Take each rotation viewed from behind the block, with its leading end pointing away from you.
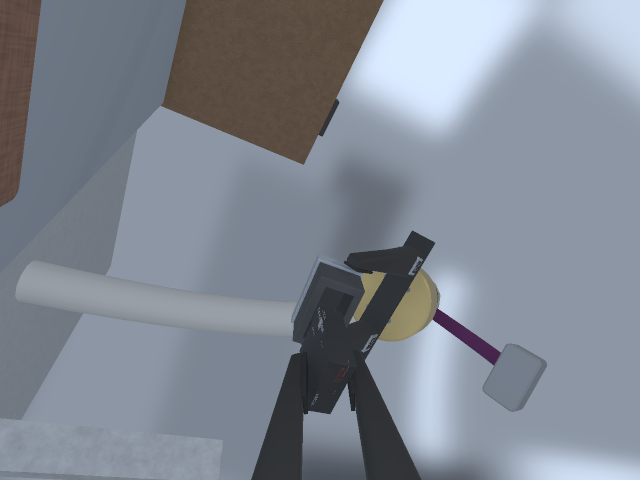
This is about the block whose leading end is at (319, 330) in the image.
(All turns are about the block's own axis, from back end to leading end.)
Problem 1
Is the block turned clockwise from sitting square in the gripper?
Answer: Yes

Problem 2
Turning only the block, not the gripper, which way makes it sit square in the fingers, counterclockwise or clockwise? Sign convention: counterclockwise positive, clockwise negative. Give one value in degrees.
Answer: +24.6
